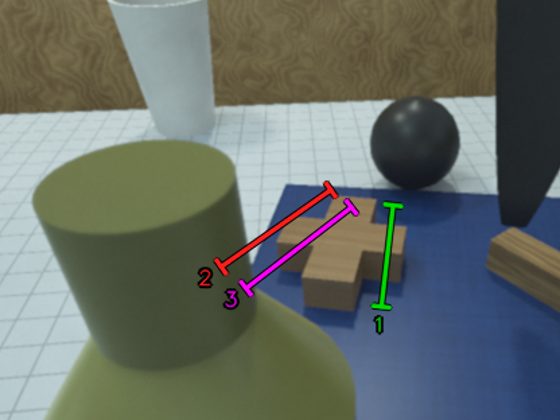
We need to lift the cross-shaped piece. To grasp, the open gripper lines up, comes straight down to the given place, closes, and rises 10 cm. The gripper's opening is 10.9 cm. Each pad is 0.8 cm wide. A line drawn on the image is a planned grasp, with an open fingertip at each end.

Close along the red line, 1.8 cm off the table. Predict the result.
A finger catches its edge, and pushes it aside.
